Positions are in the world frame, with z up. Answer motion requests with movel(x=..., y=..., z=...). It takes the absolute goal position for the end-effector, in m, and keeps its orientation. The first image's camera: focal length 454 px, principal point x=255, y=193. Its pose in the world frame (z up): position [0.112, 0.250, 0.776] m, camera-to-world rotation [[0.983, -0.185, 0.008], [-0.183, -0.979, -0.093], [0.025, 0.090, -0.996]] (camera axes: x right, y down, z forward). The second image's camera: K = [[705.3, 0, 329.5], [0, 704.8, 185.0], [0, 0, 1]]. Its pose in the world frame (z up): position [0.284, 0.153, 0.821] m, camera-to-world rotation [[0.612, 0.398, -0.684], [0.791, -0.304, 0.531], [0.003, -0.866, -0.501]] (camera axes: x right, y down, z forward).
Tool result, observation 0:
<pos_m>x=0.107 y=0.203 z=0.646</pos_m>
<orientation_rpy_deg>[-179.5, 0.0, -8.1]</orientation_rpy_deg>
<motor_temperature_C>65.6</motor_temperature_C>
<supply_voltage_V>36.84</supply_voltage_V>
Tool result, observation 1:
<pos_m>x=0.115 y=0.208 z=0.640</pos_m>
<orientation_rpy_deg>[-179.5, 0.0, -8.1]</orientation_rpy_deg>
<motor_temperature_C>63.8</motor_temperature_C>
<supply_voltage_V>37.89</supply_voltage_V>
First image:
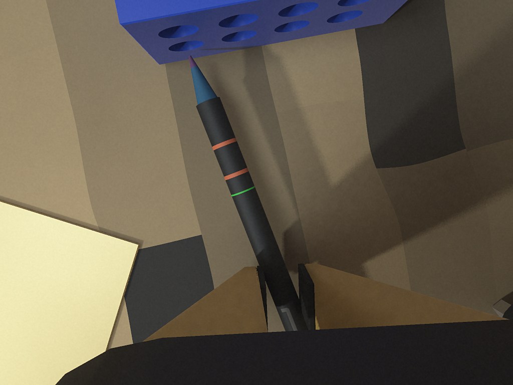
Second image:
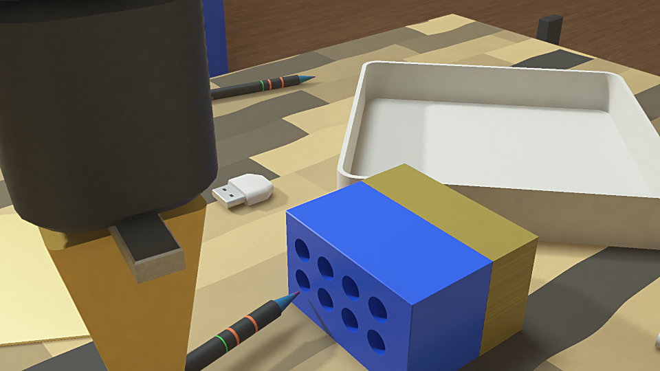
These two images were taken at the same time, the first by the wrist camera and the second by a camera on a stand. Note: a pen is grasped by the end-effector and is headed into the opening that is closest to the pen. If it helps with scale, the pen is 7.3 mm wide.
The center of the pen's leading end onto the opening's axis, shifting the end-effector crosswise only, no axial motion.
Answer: movel(x=0.115, y=0.208, z=0.645)
